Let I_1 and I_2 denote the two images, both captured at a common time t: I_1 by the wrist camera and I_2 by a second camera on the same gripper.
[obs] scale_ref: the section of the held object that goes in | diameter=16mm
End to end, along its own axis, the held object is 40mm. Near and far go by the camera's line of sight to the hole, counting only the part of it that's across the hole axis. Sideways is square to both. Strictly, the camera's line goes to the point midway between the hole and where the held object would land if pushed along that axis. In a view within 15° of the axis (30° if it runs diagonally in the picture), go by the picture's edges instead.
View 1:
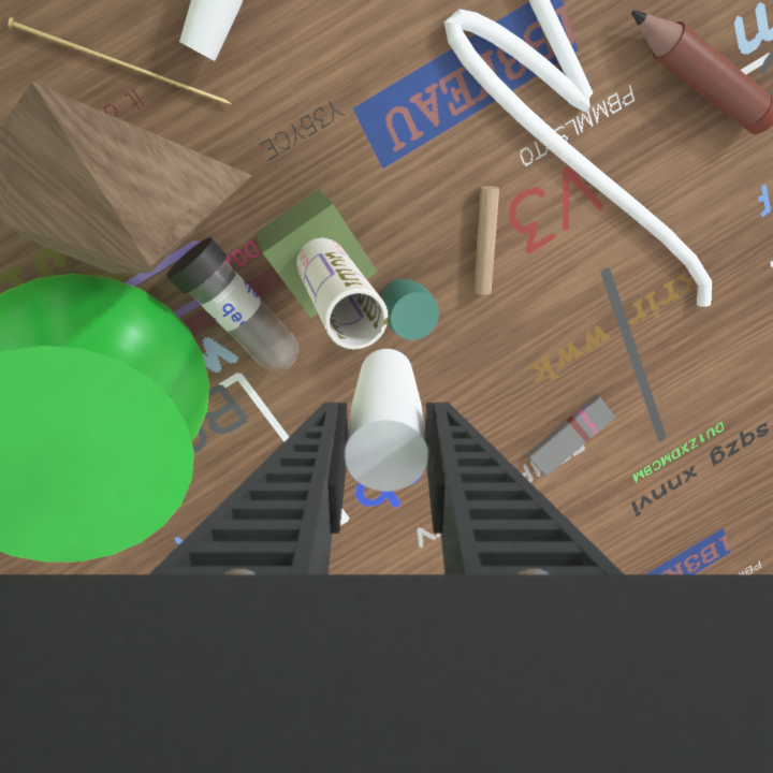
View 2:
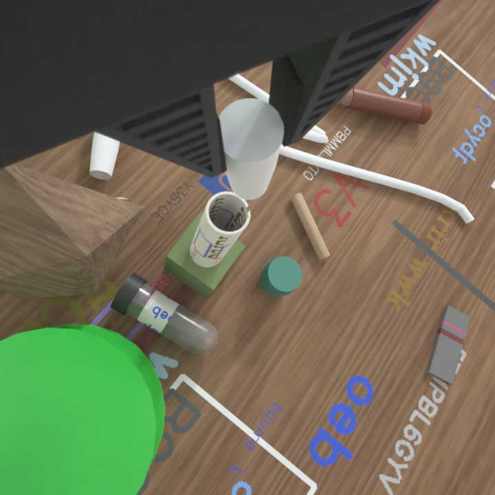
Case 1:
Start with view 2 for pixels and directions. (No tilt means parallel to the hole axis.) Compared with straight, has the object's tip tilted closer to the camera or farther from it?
Farther from the camera.
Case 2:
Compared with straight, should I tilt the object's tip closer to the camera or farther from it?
Closer to the camera.
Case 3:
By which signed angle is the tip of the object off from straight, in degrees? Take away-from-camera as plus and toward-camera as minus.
+11°
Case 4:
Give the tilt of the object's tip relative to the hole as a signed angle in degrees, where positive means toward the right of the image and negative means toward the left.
+9°
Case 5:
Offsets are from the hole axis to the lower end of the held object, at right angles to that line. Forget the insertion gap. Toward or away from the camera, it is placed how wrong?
Too much toward the camera
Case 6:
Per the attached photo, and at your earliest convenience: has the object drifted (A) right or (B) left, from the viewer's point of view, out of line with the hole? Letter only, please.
A
